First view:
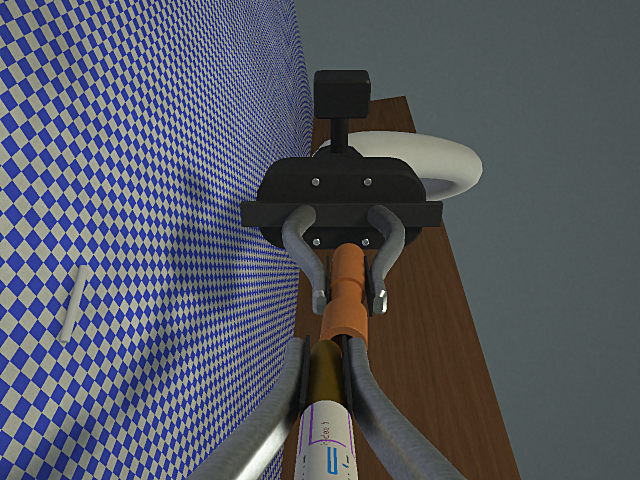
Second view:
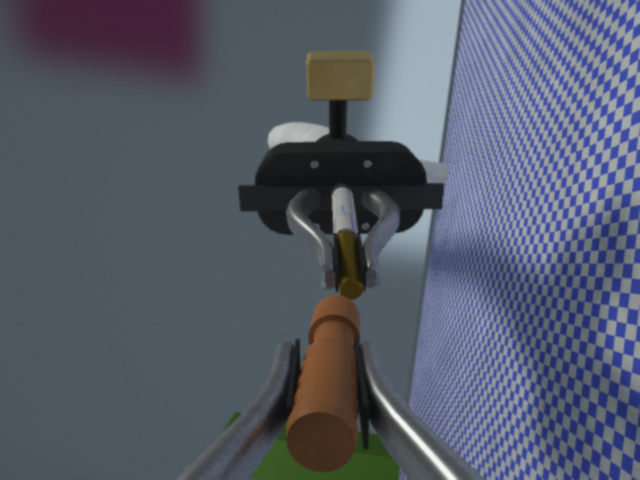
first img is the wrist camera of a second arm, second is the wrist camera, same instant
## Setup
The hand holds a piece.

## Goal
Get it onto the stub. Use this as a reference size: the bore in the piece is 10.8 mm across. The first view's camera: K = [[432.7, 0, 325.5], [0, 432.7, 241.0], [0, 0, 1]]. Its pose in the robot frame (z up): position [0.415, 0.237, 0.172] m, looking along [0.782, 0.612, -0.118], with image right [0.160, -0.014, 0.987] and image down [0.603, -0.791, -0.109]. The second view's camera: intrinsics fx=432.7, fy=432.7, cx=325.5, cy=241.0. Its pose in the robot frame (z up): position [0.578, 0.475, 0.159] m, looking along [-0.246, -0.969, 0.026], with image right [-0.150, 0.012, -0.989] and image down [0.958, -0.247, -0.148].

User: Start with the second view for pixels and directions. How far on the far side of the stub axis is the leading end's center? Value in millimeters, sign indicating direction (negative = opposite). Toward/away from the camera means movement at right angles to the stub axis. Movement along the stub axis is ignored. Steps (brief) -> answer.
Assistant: The second view: leading end at (336, 316), stub at (351, 290)
The first view: leading end at (343, 345), stub at (326, 353)
Let g be the gap along the axis, d the offset away from the second view's camera, and s the offset to the right in the second view
s ≈ -6.5 mm
In the second view it looks 9.5 mm out along the axis: 0.6 g + 0.8 d + 0.02 s = 9.5
In the first view it looks 2.8 mm out along the axis: 0.38 g - 0.92 d + 0.06 s = 2.8
Solving: g = 13.3 mm, d = 2.0 mm
Answer: 2.0
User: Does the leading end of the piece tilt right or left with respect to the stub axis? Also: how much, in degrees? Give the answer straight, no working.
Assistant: 3° right
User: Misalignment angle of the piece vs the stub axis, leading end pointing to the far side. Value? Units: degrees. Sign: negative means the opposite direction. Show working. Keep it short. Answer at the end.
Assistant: Leading end at (336, 316)
50 mm back along its center line: (327, 387)
If it were straight, that would be at (341, 429)
The difference has a component of 35.2 px to the near side
At about 2.37 px/mm, that's 35.2 / 2.37 = 14.9 mm
Its rear end leans asin(14.9 / 50) = 17° that way, so its leading end points to the far side
Answer: 17
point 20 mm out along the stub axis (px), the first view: (326, 333)
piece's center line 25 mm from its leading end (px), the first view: (345, 307)
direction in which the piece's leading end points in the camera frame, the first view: [-0.08, 0.42, -0.90]
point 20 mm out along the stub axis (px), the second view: (354, 323)
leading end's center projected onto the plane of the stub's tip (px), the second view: (335, 295)
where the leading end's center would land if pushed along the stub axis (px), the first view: (344, 360)
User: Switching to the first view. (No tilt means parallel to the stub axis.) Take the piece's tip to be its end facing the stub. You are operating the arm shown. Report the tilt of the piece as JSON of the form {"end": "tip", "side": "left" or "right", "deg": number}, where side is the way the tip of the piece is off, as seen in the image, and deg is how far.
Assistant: {"end": "tip", "side": "left", "deg": 5}
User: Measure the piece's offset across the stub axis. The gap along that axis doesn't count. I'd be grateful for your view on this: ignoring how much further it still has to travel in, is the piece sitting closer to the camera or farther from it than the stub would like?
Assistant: farther
